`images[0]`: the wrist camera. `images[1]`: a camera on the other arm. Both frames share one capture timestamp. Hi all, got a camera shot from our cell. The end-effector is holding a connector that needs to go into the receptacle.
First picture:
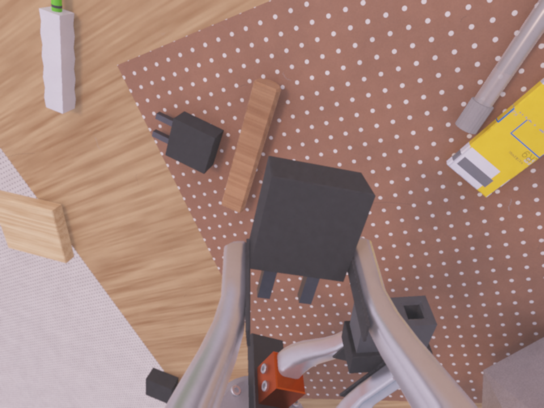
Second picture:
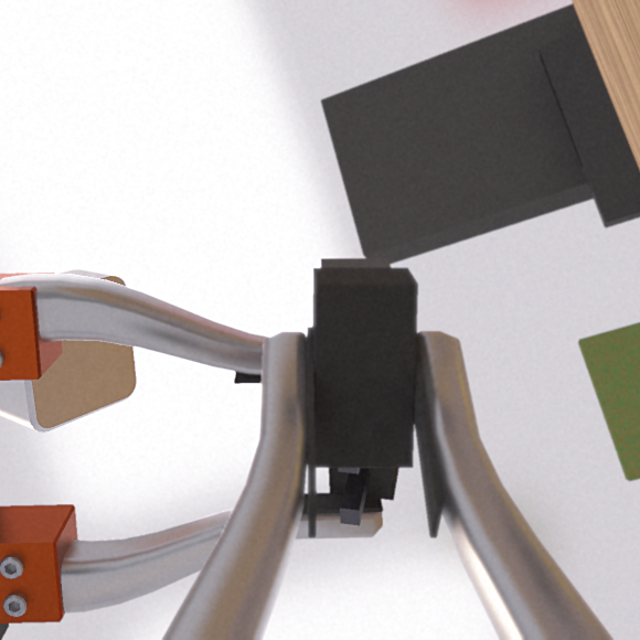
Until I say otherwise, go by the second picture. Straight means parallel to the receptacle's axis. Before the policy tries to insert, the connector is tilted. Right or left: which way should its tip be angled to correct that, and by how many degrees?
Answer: Right, 15 degrees
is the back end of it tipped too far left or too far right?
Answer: right
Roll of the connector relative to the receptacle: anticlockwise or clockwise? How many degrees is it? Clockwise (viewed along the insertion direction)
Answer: Clockwise, 1°
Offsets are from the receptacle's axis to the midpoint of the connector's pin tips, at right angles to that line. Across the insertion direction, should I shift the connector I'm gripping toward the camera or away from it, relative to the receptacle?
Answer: I should shift it toward the camera.
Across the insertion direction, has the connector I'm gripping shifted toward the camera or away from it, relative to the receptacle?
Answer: It has shifted away from the camera.
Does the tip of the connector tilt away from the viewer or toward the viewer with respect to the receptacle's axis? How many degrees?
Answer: Away, 12°
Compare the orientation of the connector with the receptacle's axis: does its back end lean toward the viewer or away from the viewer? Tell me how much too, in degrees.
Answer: Toward, 12°
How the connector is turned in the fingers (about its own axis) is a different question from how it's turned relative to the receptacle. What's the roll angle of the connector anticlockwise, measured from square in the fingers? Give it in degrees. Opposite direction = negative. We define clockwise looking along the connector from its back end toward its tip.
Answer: 2
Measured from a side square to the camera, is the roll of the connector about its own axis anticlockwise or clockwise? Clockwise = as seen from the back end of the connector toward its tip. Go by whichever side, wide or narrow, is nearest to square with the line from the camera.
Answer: Clockwise
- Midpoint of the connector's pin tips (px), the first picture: (283, 296)
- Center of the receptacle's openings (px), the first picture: (394, 311)
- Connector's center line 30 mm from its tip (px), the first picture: (311, 205)
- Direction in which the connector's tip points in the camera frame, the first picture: [-0.22, 0.87, 0.45]
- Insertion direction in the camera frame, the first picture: [0.01, 0.75, 0.66]
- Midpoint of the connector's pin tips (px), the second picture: (348, 491)
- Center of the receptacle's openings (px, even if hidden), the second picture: (352, 326)
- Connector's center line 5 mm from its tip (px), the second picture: (353, 473)
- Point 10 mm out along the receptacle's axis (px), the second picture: (348, 310)
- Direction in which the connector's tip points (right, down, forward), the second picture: [-0.22, 0.41, -0.88]
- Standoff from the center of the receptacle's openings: 10 mm
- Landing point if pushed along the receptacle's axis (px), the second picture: (352, 520)
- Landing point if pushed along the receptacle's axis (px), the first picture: (283, 317)
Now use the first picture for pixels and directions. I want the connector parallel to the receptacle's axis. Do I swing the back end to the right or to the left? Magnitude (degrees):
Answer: Left, 9°
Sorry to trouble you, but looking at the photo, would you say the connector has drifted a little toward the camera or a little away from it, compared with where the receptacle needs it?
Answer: toward
